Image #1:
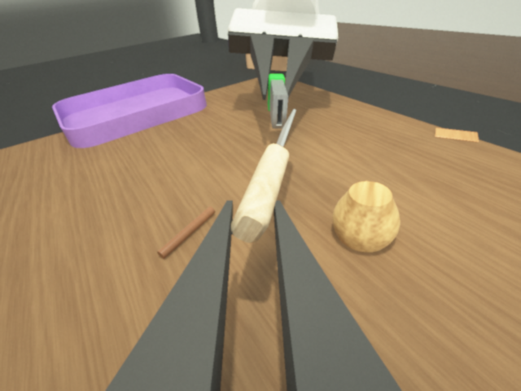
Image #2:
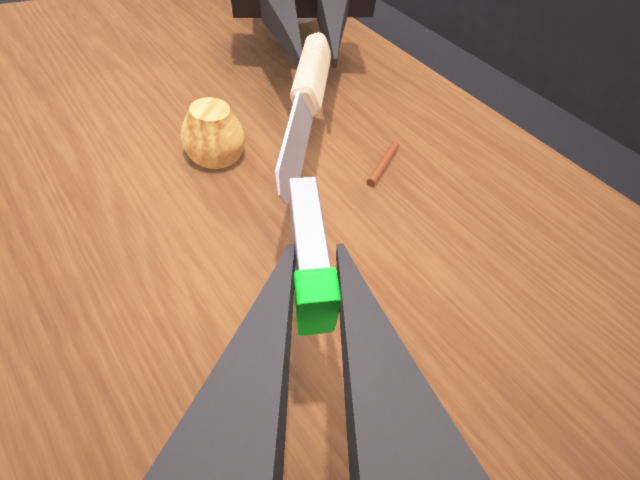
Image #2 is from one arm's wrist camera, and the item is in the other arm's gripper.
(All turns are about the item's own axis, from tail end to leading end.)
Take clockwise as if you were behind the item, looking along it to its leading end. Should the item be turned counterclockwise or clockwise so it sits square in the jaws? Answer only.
counterclockwise
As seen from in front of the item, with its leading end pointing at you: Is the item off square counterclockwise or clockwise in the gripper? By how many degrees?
24° counterclockwise
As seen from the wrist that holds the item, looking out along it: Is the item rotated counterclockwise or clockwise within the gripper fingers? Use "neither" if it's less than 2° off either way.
clockwise
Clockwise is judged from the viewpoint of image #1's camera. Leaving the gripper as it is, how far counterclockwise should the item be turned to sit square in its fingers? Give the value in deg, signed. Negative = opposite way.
24
